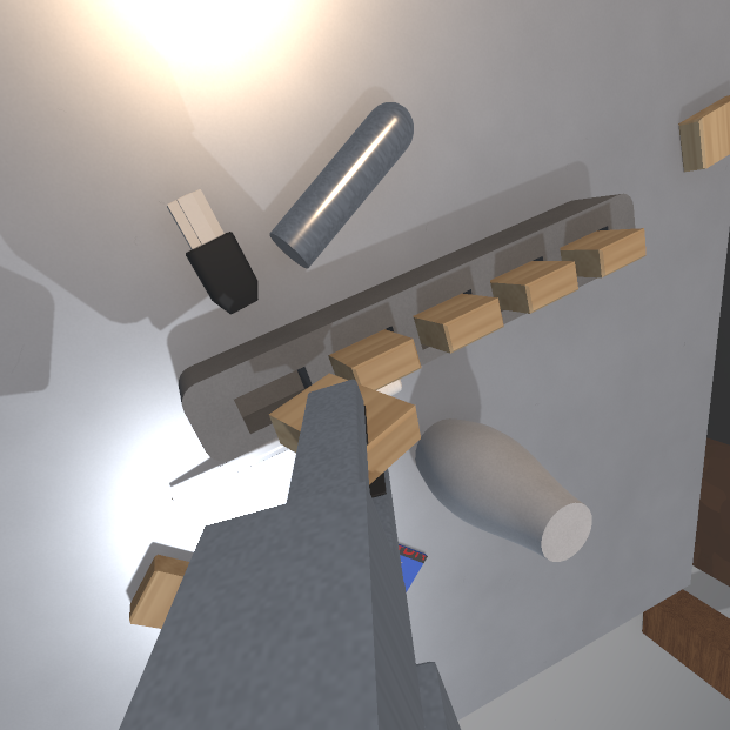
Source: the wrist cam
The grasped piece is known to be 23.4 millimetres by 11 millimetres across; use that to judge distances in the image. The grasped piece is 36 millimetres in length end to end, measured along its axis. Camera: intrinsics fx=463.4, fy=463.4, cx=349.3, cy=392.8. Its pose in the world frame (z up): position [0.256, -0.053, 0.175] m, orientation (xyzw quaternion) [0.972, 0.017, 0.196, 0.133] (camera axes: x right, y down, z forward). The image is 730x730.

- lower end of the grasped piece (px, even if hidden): (303, 406)
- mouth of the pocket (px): (277, 400)
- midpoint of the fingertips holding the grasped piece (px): (349, 435)
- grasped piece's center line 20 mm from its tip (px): (348, 428)
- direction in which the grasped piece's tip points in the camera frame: [-0.68, -0.27, 0.68]
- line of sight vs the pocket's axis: 21°
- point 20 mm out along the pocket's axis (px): (293, 418)
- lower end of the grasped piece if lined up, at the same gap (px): (295, 420)
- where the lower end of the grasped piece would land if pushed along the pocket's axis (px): (285, 388)
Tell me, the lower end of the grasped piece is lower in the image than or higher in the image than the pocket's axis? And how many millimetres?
3.9 mm higher
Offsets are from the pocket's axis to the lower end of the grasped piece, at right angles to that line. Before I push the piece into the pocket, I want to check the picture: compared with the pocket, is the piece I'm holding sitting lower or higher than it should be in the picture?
higher
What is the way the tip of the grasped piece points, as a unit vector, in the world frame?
[-0.36, 0.03, -0.93]
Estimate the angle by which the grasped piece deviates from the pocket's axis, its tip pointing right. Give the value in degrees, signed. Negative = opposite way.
-21
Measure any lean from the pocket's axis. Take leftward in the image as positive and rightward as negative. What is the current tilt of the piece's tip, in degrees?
21°
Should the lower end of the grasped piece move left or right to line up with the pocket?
left
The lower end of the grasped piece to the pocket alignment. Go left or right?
left
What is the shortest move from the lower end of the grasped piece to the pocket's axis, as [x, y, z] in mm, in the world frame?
[-2.4, -4.2, 0.0]
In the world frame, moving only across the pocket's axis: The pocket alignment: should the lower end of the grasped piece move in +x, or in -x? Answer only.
-x
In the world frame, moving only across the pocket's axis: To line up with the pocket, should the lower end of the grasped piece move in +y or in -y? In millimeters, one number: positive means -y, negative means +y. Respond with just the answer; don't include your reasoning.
4.2
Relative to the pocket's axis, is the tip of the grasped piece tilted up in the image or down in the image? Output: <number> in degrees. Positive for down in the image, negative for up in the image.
-4
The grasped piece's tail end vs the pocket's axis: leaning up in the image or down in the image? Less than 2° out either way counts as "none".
down
